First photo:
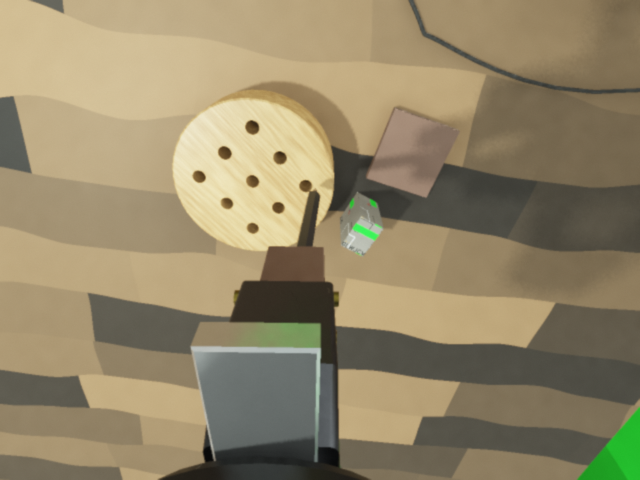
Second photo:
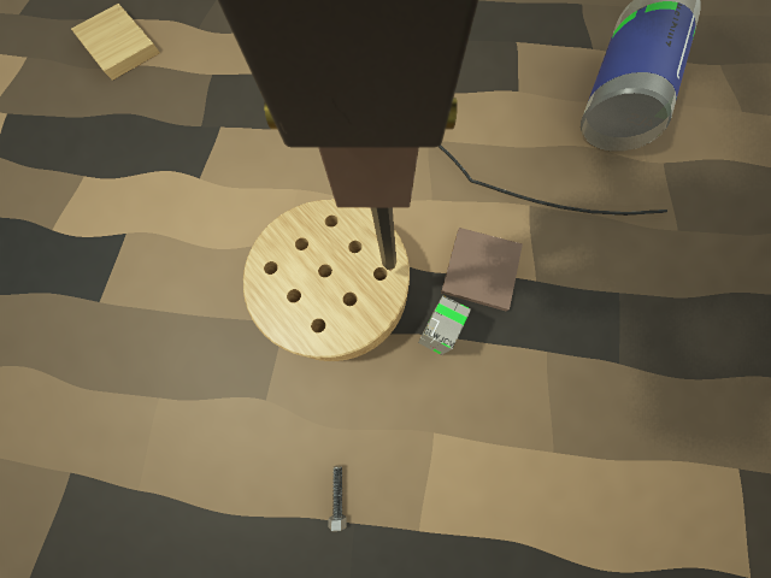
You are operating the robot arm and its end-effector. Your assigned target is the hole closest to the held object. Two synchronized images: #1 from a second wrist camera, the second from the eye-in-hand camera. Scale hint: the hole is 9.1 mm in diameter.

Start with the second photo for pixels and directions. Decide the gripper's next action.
Tilt the held object's back end 2 degrees to the right, pivoting on its leading end. Move the held object 6.7 mm to the left. Then push it straight in.
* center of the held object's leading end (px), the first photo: (315, 188)
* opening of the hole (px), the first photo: (305, 186)
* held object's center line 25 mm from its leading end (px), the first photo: (312, 204)
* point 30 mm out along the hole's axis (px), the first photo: (302, 204)
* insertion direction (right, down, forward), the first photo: [0.02, -0.50, 0.87]
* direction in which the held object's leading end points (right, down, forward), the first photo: [0.06, -0.49, 0.87]
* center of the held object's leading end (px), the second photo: (390, 270)
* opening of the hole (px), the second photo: (380, 273)
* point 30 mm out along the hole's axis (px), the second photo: (378, 256)
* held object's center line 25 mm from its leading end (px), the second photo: (388, 255)
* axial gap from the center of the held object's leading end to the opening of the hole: 5.1 mm
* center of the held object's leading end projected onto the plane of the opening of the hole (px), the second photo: (390, 273)
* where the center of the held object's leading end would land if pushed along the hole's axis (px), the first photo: (315, 185)
